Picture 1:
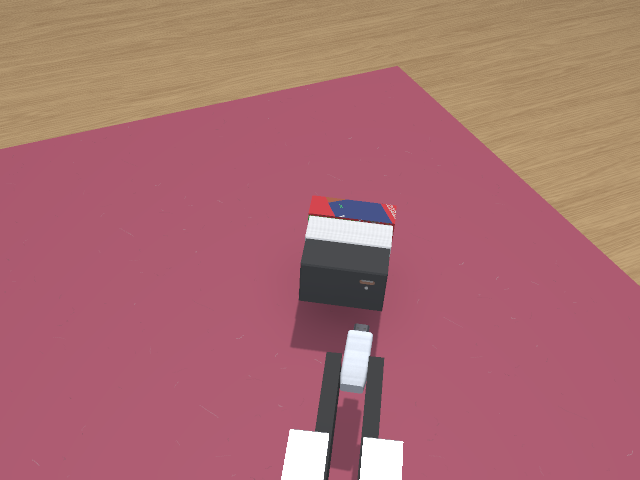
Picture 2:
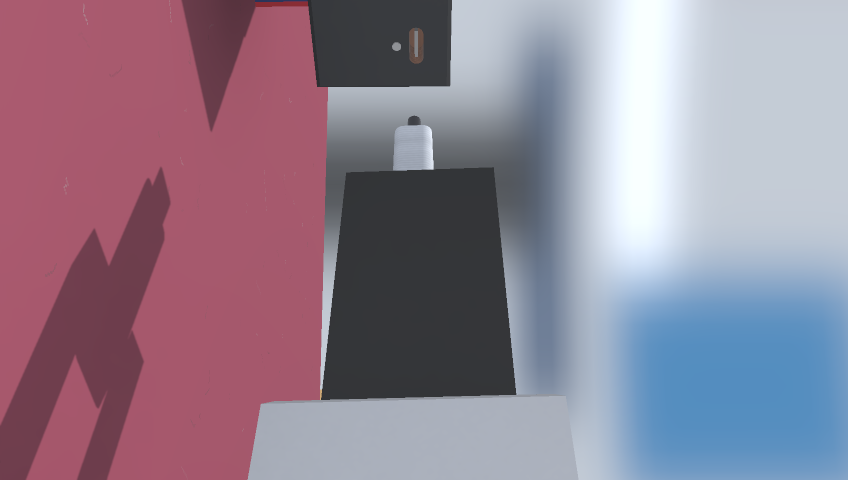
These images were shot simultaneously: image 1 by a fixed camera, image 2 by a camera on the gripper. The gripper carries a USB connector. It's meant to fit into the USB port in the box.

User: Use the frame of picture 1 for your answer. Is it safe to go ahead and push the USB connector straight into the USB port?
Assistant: Not yet. Swing the USB connector's back end 2° right, pivoting on its tip. Turn it 2° clockwise, as seen from its back end. Then guide it straight in.
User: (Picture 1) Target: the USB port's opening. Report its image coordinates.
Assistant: [367, 282]
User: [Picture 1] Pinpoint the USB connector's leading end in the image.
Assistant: [362, 325]
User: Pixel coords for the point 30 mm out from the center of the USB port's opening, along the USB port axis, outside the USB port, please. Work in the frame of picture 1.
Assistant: [362, 320]
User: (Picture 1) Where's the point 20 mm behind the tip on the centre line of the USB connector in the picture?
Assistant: [357, 353]
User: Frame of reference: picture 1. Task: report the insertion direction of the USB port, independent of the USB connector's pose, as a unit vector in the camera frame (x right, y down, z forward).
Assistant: [0.13, -0.66, 0.74]
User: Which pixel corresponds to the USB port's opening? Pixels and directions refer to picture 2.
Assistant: [416, 45]
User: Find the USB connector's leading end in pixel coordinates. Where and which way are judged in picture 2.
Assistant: [415, 133]
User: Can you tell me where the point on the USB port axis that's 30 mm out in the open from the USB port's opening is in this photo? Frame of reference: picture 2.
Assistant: [415, 122]
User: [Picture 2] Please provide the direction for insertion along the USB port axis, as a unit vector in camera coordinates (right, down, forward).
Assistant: [0.00, -0.68, 0.73]
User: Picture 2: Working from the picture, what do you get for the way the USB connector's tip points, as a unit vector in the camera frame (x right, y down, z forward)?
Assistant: [0.00, -0.65, 0.76]
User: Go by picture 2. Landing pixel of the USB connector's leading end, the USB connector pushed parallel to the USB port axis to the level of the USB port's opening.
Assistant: [416, 45]
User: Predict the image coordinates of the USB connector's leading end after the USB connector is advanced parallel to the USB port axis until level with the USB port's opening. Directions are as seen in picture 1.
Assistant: [367, 282]
